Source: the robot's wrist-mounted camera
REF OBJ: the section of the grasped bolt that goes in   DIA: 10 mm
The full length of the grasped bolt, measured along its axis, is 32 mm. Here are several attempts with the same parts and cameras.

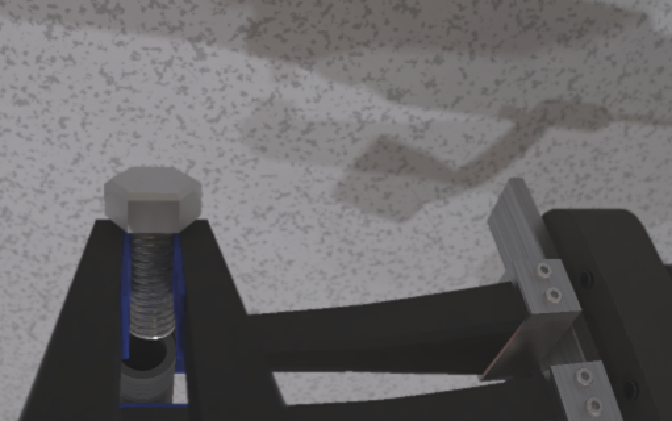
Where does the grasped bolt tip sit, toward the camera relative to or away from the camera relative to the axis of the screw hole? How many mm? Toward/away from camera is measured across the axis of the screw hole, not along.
0 mm
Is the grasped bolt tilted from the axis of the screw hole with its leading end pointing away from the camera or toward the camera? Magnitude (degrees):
25 deg toward
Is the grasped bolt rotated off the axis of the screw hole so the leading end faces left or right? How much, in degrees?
1 deg left

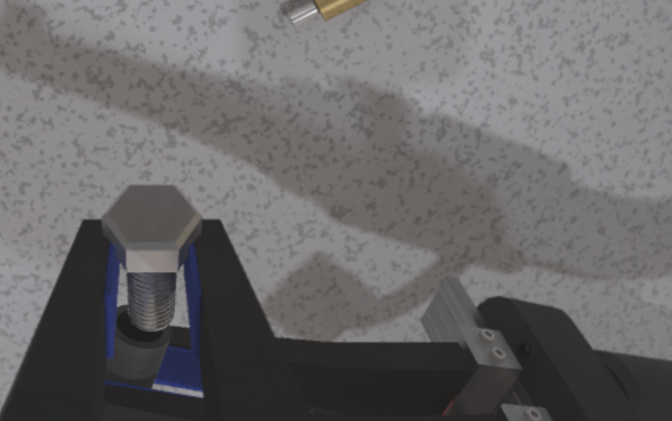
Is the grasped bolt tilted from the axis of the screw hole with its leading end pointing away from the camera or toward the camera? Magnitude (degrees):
19 deg away
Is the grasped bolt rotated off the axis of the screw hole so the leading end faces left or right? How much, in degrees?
10 deg right

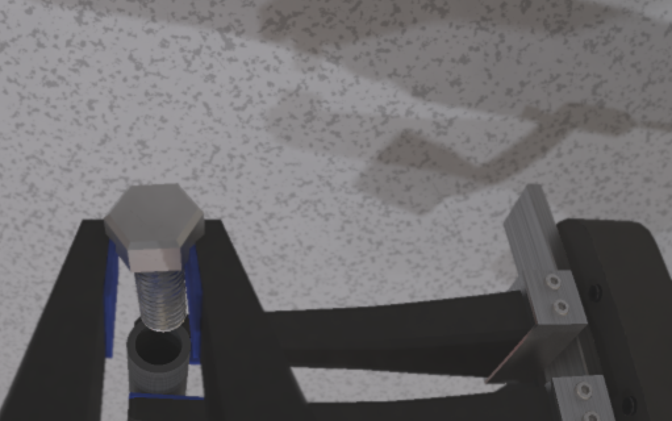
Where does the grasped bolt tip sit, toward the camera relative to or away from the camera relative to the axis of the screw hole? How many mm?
2 mm away
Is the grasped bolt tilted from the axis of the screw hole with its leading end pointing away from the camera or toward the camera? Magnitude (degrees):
4 deg toward
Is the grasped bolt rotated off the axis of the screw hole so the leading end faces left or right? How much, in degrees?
4 deg right

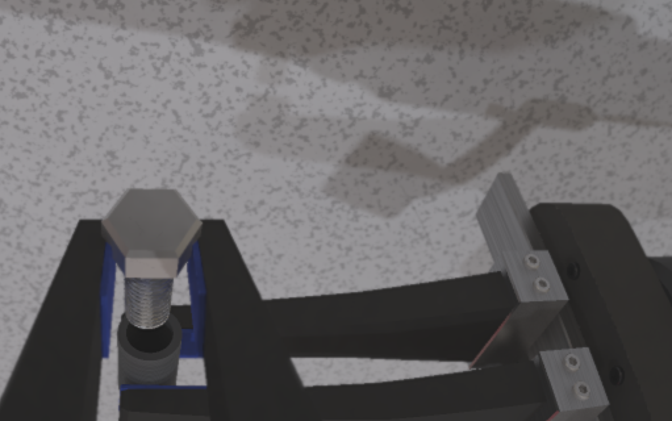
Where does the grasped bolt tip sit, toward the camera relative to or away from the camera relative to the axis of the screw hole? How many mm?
1 mm away
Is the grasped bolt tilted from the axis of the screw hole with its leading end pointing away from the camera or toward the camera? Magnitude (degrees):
4 deg away
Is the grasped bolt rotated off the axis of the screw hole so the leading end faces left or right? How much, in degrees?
0 deg

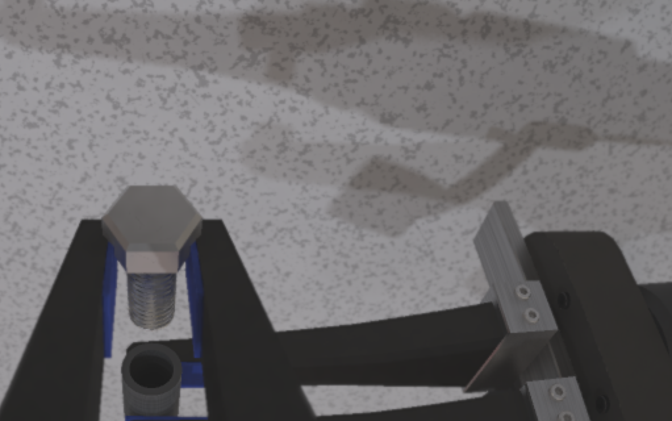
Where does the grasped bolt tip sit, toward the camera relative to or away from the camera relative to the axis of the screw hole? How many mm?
2 mm away
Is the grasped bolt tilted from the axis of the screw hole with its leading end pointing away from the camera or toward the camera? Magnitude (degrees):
0 deg
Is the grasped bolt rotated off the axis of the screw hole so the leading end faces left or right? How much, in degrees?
0 deg
